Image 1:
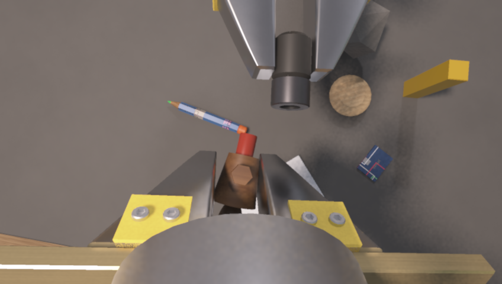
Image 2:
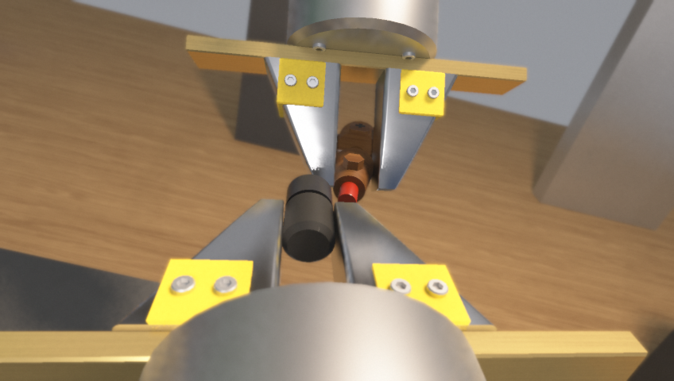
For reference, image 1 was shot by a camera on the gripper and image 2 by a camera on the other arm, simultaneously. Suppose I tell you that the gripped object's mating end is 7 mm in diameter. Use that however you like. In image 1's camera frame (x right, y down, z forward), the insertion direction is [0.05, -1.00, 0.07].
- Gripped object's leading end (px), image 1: [248, 134]
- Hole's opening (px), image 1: [289, 107]
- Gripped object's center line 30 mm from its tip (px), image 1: [231, 210]
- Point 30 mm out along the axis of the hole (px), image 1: [286, 188]
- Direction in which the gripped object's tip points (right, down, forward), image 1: [0.22, -0.97, 0.08]
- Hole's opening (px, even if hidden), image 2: [309, 193]
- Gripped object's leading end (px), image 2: [346, 201]
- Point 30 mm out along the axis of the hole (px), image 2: [310, 151]
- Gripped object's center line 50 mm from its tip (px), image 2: [357, 145]
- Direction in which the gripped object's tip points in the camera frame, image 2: [-0.12, 0.51, -0.85]
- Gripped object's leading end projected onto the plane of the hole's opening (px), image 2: [349, 218]
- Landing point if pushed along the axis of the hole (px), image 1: [250, 109]
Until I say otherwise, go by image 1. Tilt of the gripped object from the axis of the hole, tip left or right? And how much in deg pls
Right, 9.8 deg
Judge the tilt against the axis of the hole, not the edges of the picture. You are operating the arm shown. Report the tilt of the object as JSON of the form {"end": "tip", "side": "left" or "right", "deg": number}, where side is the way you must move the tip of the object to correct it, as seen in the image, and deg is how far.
{"end": "tip", "side": "left", "deg": 9.8}
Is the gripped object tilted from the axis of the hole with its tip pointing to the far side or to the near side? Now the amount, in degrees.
Far side, 1.4 deg
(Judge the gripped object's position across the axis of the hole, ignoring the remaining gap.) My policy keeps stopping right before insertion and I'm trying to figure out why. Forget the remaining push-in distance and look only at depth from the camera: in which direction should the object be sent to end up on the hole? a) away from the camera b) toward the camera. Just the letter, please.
b
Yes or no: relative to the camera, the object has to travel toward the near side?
Yes
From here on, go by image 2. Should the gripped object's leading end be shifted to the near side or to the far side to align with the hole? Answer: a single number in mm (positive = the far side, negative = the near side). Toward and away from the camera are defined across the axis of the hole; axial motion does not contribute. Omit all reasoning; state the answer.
-11.1
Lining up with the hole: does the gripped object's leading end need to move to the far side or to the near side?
Near side
